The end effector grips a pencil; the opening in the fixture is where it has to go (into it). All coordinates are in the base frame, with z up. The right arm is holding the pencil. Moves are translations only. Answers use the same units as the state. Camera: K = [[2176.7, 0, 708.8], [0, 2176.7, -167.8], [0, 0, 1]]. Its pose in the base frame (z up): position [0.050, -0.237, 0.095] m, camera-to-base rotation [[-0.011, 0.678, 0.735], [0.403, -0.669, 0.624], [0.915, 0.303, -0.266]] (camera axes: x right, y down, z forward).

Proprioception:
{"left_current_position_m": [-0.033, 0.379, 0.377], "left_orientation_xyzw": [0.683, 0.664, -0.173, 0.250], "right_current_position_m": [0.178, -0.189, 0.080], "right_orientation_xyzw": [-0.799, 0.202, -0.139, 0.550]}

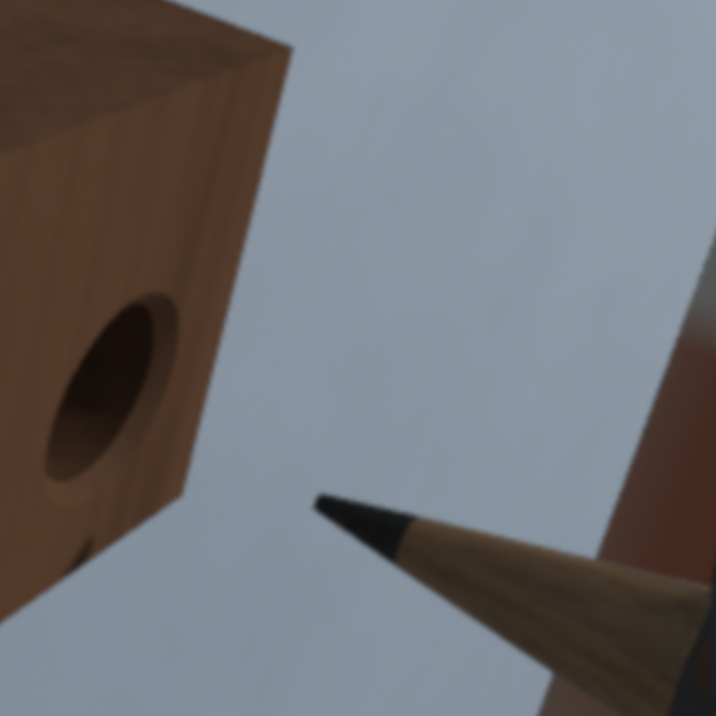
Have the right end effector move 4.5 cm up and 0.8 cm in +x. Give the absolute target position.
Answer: [0.186, -0.189, 0.125]
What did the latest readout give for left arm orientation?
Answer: [0.683, 0.664, -0.173, 0.250]
